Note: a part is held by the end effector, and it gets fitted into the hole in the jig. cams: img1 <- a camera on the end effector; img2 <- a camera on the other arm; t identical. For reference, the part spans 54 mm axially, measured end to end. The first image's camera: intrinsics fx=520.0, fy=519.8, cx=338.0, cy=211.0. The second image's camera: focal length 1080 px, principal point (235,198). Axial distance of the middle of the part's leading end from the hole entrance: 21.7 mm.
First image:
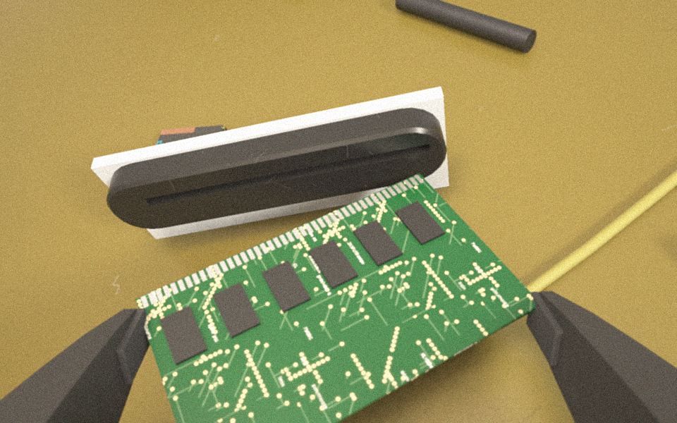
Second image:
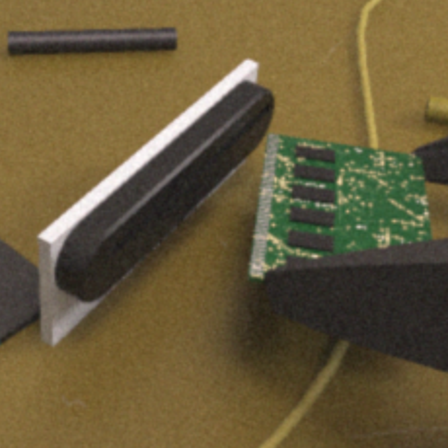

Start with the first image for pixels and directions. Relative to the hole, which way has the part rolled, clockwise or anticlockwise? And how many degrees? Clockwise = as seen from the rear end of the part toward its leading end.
11 degrees clockwise
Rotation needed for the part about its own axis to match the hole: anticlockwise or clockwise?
Anticlockwise
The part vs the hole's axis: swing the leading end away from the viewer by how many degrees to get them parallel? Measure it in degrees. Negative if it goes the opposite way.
-7
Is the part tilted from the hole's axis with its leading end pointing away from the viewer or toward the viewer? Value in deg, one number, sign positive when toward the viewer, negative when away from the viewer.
-7
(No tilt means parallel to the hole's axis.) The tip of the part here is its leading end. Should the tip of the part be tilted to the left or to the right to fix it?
The tip should be tilted to the right.
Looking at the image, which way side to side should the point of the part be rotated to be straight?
Right
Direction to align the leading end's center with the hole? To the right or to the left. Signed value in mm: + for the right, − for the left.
-1.6
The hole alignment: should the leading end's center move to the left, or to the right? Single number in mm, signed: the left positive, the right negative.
1.6
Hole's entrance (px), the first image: (283,176)
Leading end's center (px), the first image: (289,232)
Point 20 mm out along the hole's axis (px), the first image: (283,228)
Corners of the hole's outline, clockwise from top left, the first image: (144,198), (429,143), (429,152), (150,205)
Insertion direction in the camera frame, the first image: [-0.07, -0.80, 0.60]
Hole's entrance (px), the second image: (197,173)
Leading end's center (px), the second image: (258,198)
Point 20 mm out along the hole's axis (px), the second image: (251,199)
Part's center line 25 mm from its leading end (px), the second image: (338,210)
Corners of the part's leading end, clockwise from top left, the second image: (267,135), (248,271), (248,276), (266,139)
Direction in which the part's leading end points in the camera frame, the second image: [-0.99, -0.15, 0.02]
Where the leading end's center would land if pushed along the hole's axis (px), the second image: (200,171)
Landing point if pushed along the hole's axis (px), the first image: (288,175)
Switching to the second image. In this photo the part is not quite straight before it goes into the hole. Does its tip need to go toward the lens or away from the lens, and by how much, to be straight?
Away from the lens, 19°
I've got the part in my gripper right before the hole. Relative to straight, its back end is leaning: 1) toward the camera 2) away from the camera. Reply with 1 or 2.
2
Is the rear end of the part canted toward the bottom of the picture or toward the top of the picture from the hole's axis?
Up
